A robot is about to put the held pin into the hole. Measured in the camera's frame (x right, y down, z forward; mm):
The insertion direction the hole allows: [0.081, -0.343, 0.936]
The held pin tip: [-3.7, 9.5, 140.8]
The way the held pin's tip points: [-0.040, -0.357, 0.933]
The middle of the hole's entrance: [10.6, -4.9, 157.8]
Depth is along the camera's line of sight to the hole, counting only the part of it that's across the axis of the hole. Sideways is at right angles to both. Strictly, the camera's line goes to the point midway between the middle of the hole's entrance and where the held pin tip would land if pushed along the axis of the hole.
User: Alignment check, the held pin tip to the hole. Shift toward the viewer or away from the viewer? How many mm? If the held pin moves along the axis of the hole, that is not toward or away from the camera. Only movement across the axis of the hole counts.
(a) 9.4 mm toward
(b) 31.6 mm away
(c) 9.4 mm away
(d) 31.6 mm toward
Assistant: a
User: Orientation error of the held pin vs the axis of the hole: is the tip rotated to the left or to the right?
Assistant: Left
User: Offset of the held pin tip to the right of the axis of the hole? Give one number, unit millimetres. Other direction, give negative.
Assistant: -11.3
